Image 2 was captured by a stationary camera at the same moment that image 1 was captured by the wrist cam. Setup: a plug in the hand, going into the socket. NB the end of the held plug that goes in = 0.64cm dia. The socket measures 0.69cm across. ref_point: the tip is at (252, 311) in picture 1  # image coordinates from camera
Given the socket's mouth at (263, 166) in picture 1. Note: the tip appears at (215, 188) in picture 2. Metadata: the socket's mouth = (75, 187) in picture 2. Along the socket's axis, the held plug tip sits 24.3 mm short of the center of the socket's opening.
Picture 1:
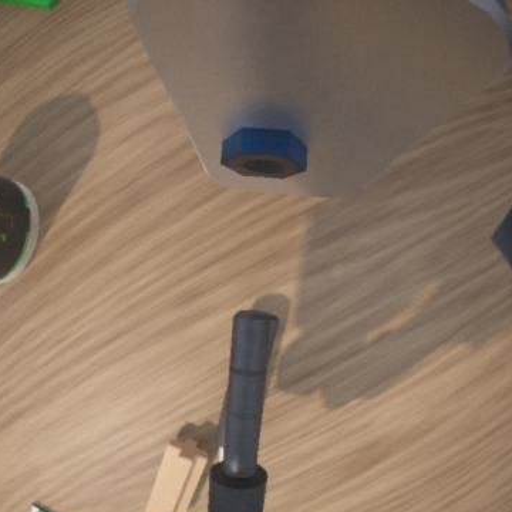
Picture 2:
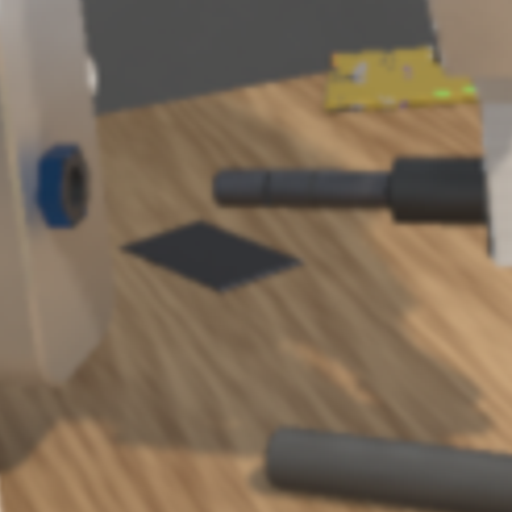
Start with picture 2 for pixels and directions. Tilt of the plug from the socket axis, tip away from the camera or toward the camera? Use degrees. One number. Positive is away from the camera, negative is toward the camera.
0
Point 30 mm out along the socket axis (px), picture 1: (249, 346)
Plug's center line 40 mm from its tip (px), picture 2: (459, 190)
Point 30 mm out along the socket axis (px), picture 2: (249, 188)
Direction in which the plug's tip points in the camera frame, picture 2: [-0.94, -0.04, 0.34]
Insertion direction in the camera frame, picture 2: [-0.94, -0.04, 0.34]
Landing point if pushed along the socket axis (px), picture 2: (75, 187)
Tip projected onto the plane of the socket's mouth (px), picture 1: (264, 166)
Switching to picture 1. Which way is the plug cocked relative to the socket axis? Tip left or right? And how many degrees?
0 deg
